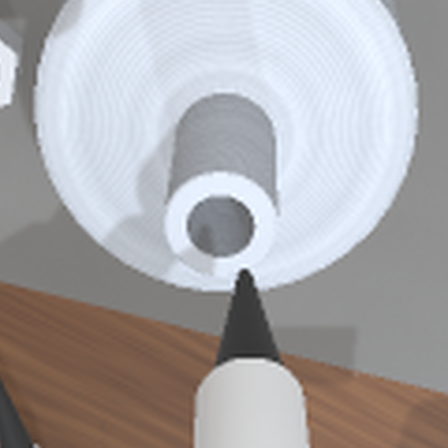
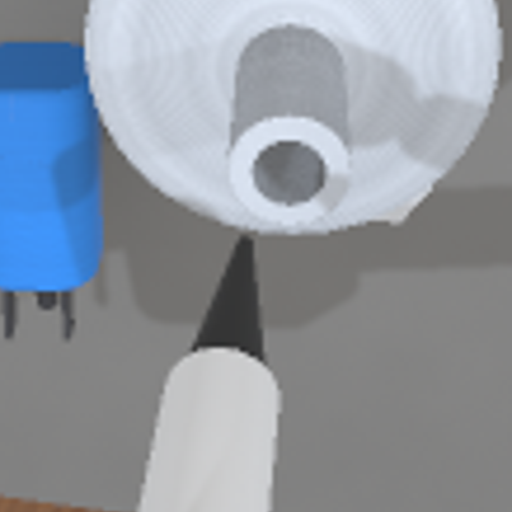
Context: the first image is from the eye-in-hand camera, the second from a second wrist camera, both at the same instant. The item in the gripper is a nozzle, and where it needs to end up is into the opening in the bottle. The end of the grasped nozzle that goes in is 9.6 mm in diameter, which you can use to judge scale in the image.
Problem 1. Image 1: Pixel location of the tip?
x=244, y=275
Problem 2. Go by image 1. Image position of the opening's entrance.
x=220, y=227
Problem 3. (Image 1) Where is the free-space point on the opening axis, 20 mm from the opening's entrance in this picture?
x=217, y=292
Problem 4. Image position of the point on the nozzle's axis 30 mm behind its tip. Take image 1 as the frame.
x=249, y=393
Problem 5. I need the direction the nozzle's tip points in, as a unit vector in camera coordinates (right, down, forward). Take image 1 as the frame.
[-0.03, -0.57, 0.82]
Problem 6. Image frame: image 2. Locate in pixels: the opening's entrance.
x=289, y=173
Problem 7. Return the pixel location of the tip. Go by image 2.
x=245, y=242
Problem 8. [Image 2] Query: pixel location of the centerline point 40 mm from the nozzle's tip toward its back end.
x=214, y=441
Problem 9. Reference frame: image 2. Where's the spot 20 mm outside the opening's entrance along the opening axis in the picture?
x=288, y=248
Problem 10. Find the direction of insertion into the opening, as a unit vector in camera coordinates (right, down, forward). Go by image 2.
[0.05, -0.41, 0.91]
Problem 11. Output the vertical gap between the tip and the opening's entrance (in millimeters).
24 mm
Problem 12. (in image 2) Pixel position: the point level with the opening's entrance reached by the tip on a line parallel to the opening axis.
x=251, y=152
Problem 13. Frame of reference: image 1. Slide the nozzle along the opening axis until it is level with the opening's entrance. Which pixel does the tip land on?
x=246, y=197
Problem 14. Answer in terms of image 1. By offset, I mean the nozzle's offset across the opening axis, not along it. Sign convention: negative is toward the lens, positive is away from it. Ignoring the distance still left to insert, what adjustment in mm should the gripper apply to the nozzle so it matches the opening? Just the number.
5
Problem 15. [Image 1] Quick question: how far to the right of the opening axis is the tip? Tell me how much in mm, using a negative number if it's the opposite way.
4
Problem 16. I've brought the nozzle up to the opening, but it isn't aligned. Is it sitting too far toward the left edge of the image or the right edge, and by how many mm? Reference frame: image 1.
The right edge, 4 mm
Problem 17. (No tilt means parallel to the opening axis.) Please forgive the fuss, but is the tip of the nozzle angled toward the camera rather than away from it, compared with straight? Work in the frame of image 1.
No
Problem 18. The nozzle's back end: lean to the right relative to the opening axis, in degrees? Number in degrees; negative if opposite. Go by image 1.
1
